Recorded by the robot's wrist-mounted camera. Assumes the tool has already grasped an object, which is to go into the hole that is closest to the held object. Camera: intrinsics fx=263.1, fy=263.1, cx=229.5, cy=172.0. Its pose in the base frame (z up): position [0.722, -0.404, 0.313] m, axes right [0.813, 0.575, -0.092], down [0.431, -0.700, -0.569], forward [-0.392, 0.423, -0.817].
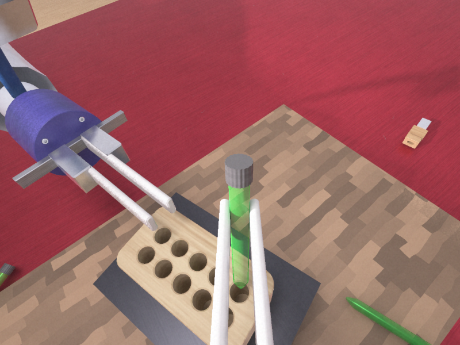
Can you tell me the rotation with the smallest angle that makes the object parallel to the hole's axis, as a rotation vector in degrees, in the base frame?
[17, 8, 0]
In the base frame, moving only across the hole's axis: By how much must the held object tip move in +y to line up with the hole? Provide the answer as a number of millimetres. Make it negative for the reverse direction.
-2
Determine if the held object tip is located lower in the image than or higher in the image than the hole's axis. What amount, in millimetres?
1 mm higher
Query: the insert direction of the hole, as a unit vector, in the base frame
[0.00, 0.00, -1.00]
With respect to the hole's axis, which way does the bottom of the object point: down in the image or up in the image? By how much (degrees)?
19° down
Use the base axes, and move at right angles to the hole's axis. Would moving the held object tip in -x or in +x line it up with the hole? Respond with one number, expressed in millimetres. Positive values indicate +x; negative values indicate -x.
-1
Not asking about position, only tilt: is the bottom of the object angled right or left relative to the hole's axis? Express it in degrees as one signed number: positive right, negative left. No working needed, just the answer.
-3
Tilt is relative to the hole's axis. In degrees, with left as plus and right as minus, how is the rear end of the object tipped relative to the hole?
-3°
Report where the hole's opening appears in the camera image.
(239, 291)
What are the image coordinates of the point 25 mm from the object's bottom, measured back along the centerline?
(240, 264)
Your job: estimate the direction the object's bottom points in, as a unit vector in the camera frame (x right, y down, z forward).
[0.03, 0.81, 0.59]
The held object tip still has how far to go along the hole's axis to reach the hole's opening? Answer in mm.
Can't tell exactly from nearly end-on: roughly 0 to 16 mm. A look from the side would help.
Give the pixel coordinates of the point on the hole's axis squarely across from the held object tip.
(238, 288)
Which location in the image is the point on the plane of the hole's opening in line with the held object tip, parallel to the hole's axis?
(241, 289)
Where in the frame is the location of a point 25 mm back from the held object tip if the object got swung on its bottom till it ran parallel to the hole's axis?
(238, 278)
